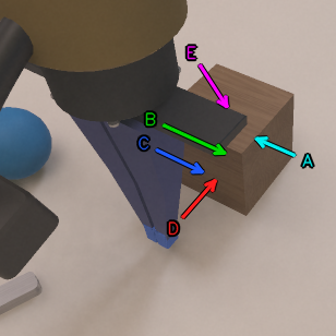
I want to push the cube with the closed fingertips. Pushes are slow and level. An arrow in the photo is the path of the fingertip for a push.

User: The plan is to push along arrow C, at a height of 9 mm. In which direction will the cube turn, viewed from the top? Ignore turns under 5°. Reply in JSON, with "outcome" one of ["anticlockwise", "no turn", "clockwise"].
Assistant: {"outcome": "anticlockwise"}
